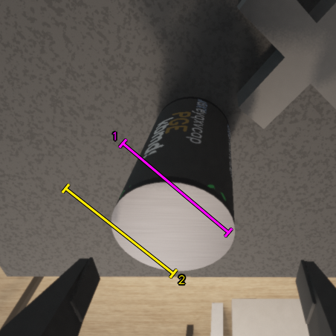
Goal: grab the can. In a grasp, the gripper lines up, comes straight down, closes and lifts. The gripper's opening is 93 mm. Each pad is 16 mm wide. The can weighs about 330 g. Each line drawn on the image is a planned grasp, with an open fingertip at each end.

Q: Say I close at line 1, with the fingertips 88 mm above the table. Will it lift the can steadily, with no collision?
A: Yes
